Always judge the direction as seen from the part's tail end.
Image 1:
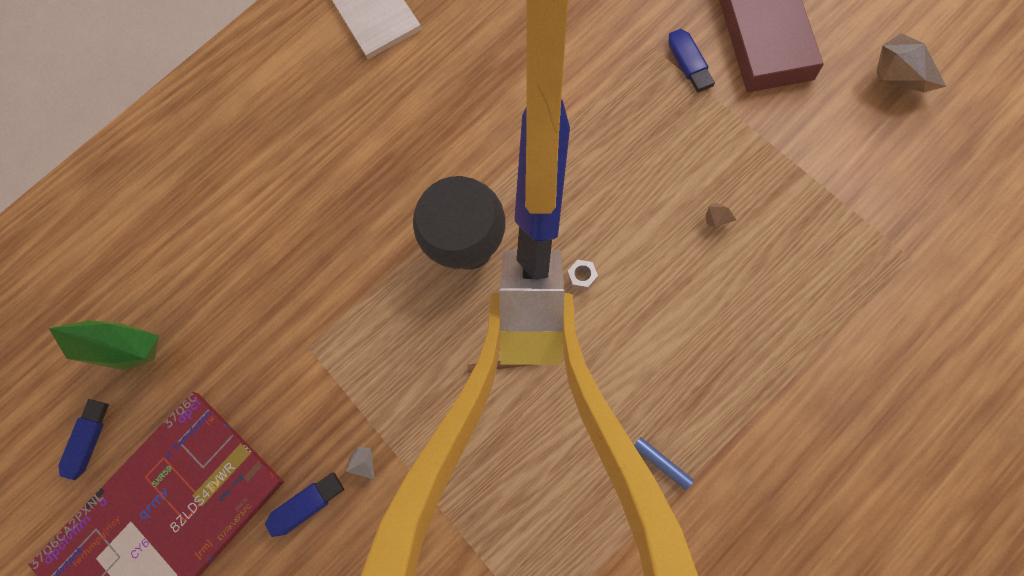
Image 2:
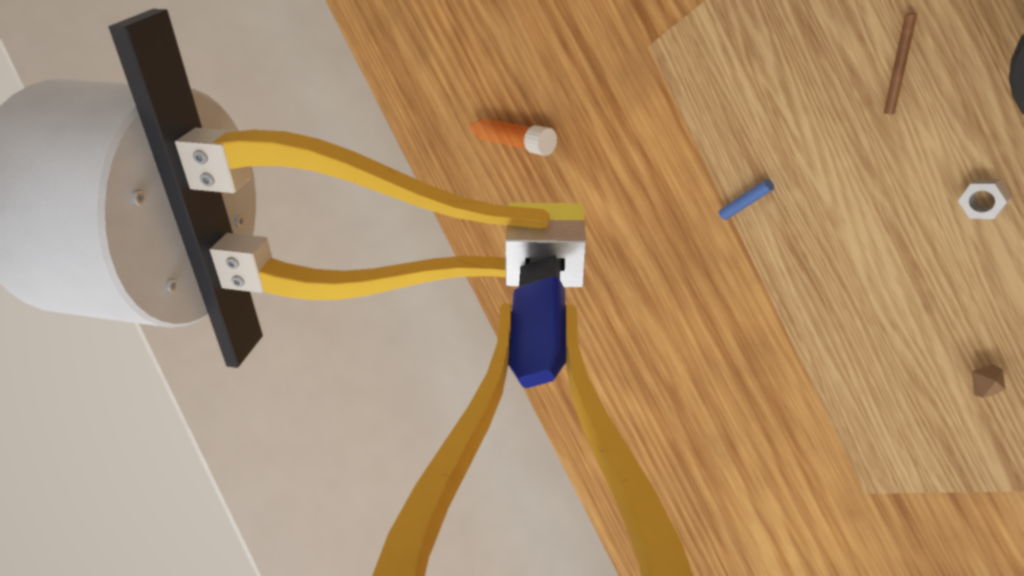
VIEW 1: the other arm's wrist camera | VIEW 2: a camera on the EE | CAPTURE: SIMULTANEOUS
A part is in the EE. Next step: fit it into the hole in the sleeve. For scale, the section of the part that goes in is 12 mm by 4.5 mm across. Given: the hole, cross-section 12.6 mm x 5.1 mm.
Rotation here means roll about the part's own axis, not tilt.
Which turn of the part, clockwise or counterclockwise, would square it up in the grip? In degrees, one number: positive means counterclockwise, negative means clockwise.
-25
